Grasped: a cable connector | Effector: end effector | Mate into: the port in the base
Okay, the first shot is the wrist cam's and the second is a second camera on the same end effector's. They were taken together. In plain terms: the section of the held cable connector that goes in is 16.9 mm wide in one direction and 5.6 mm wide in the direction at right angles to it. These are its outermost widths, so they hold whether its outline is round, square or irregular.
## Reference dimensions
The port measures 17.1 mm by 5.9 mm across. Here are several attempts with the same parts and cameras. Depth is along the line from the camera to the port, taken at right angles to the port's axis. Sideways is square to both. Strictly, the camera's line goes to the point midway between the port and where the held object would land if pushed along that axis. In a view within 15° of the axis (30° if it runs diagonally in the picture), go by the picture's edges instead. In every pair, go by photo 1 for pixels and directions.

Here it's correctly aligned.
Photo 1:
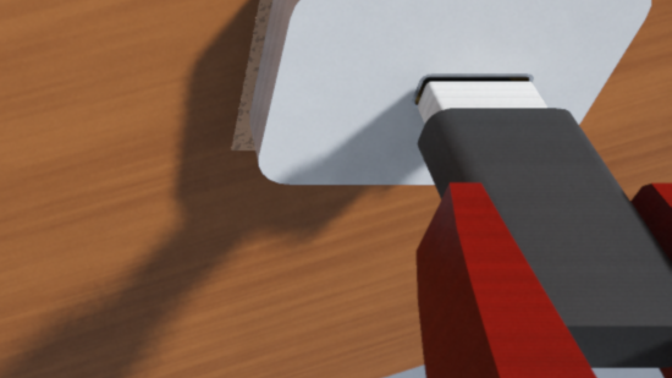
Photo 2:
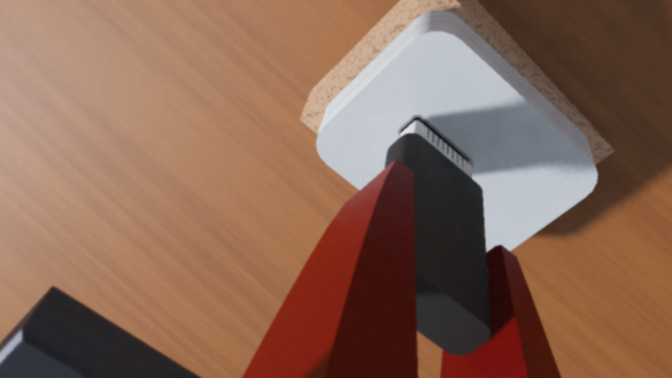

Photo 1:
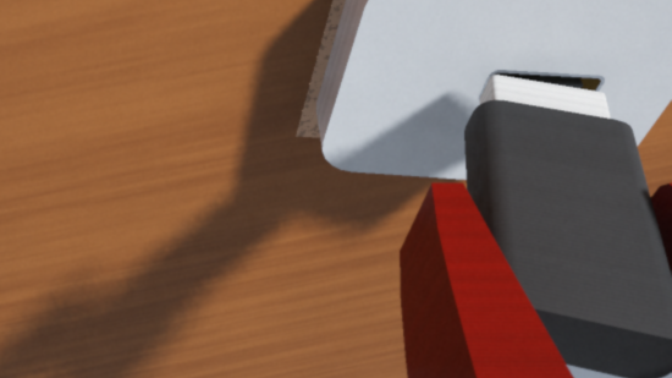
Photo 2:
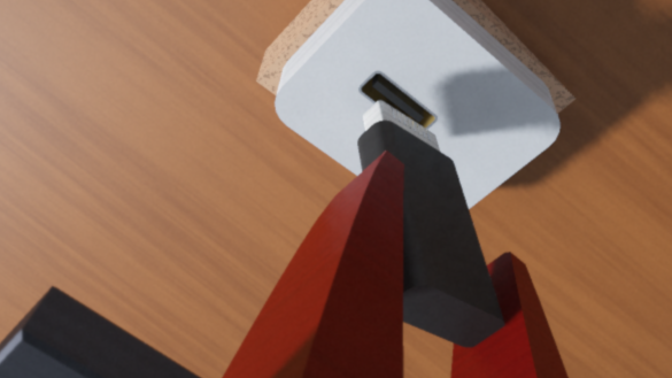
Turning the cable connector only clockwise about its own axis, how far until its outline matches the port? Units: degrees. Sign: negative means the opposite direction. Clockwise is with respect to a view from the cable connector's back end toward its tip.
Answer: 0

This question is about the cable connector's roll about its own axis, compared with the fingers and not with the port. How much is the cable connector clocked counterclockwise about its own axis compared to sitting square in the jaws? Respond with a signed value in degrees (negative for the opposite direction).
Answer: 0

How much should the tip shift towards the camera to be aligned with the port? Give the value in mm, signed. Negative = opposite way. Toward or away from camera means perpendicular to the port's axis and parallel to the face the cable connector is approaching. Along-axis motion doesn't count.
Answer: -3

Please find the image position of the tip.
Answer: (540,96)

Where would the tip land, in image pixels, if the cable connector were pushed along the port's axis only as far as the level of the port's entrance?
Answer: (532,80)

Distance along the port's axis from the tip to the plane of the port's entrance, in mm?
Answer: 4 mm

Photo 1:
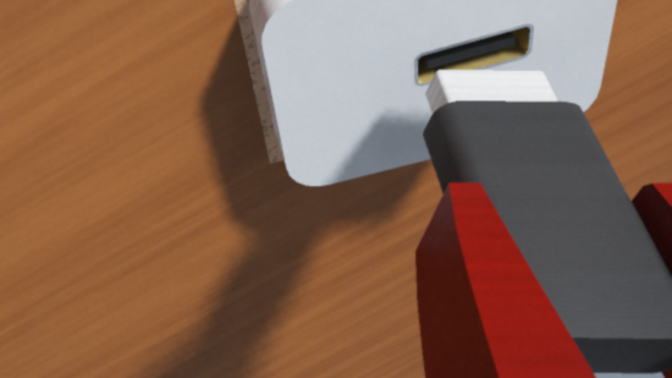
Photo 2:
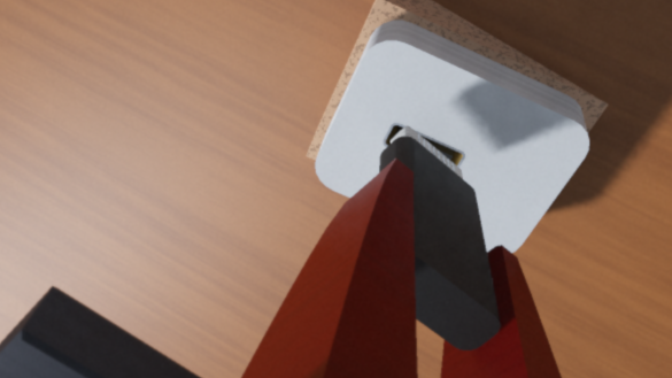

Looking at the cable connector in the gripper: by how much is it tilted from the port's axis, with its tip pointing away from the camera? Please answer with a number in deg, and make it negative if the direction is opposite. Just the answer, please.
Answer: -3

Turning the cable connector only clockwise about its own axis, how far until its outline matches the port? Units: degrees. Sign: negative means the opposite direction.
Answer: -19

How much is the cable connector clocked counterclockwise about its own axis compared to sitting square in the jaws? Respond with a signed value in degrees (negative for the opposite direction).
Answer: 0

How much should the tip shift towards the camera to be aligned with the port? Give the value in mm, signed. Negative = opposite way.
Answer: 1

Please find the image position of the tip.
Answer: (482,83)

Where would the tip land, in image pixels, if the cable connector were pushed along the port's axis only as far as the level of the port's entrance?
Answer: (470,64)

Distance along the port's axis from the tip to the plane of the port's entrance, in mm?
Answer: 5 mm

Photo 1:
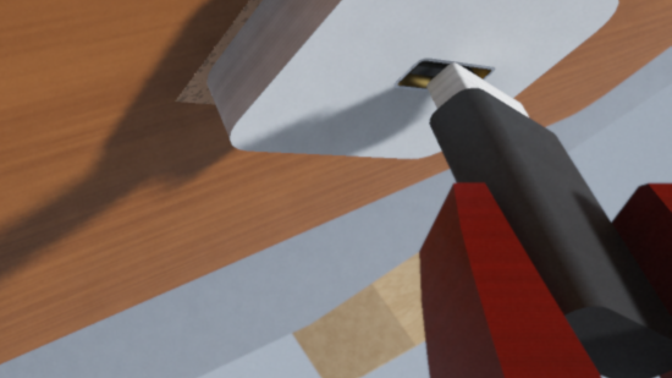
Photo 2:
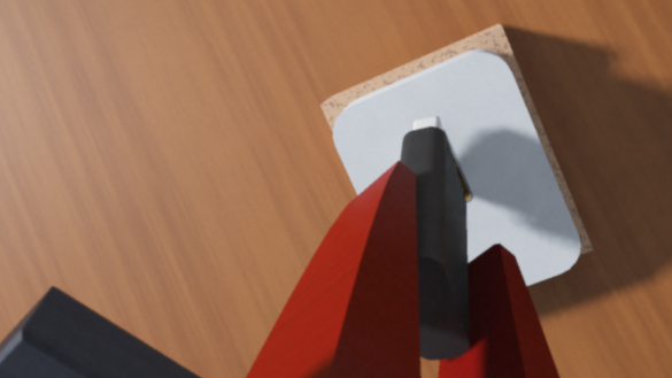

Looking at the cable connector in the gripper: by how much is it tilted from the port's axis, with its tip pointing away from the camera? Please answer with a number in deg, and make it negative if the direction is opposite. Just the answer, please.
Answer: 20

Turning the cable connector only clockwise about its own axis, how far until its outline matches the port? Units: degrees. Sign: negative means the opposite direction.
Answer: -9

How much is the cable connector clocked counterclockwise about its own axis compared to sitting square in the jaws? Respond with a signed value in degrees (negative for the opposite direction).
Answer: -31

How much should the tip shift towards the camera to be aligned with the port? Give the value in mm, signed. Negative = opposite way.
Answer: 5

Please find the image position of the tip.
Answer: (473,94)

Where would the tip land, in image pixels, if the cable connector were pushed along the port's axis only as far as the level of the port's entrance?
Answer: (464,80)

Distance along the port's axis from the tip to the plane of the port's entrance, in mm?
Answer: 3 mm
